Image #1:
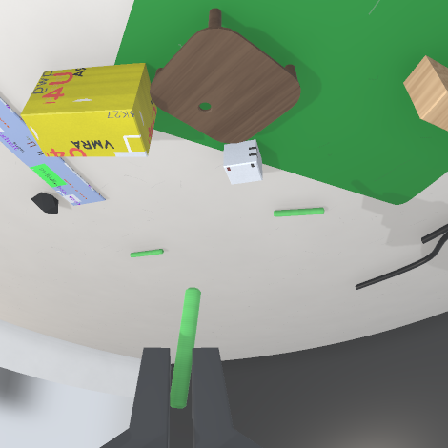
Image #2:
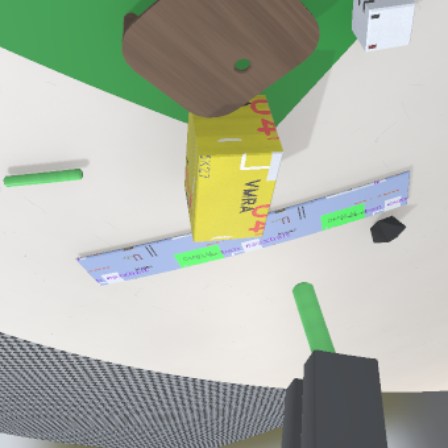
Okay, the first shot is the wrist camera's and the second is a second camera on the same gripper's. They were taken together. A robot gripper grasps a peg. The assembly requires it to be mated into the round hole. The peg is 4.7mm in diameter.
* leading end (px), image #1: (193, 288)
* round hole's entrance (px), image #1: (205, 107)
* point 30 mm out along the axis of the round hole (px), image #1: (200, 163)
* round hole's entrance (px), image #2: (243, 66)
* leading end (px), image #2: (301, 285)
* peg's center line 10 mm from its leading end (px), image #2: (314, 326)
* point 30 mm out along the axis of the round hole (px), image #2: (261, 131)
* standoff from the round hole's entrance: 79.2 mm
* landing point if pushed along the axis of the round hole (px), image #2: (236, 62)
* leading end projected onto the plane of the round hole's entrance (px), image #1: (208, 103)

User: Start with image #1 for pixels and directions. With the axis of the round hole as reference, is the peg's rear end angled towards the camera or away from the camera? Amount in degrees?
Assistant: 0.8° away

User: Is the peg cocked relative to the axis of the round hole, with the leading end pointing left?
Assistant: no

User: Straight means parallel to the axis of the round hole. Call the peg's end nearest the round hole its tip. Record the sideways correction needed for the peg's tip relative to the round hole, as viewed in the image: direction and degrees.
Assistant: Left, 2.0°

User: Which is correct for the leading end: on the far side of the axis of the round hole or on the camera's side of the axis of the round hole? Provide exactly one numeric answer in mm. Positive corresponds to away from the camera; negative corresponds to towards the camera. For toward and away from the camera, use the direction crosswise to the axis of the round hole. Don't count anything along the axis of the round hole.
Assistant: -2.6

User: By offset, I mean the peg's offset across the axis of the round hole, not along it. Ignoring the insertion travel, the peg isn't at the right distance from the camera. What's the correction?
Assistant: Move it farther from the camera.
